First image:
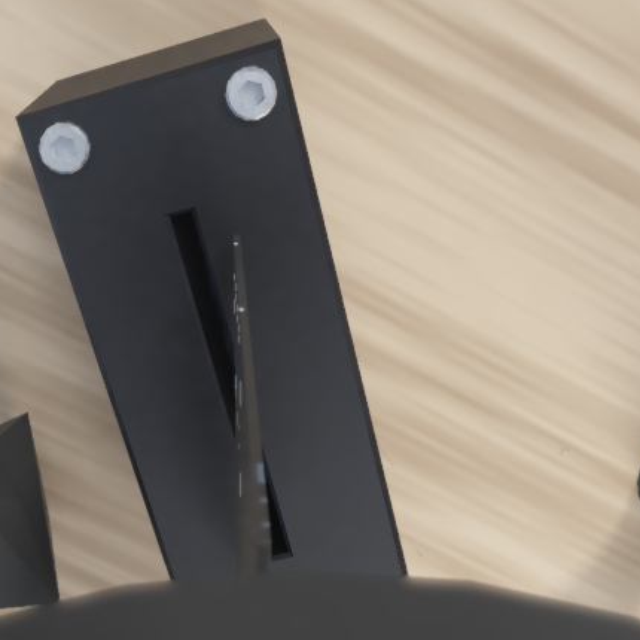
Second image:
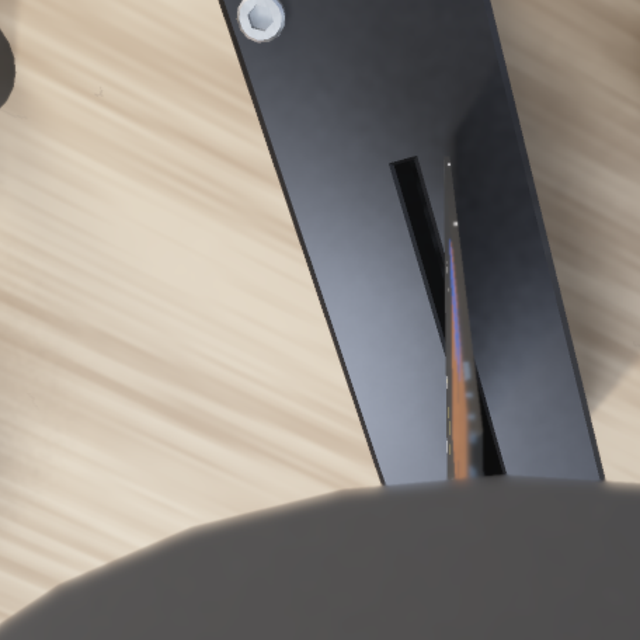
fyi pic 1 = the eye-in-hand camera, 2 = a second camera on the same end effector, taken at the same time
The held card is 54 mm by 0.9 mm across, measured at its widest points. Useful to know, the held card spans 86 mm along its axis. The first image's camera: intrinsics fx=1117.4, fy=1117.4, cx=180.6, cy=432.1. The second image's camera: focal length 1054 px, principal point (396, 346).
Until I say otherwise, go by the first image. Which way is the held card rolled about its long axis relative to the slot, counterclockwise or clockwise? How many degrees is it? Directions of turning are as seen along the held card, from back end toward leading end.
clockwise, 14.4°
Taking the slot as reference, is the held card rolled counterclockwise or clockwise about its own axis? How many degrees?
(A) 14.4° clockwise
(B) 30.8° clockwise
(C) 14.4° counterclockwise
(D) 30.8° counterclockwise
A
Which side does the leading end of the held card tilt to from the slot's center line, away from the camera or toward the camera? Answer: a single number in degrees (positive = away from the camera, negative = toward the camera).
-0.1
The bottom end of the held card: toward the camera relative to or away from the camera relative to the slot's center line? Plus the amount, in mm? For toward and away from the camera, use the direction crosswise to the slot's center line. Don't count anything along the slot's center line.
away, 2 mm
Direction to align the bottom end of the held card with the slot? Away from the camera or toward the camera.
toward
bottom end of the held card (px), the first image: (238, 416)
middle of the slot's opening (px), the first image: (232, 396)
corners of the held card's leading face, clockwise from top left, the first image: (233, 244), (240, 244), (242, 567), (236, 567)
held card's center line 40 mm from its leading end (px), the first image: (246, 552)
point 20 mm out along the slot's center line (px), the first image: (235, 452)
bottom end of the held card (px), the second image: (448, 328)
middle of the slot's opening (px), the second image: (452, 331)
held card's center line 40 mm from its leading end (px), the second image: (456, 453)
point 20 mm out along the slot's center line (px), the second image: (456, 386)
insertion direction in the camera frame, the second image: [0.02, -0.39, 0.92]
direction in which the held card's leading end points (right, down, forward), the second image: [0.02, -0.39, 0.92]
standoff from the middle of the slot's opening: 3 mm
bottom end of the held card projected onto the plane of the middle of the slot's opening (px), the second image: (447, 320)
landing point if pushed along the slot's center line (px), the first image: (237, 408)
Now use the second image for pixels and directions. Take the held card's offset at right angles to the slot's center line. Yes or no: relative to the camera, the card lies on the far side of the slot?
No
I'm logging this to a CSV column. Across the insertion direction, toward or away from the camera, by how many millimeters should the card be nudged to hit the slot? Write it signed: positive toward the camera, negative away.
-2
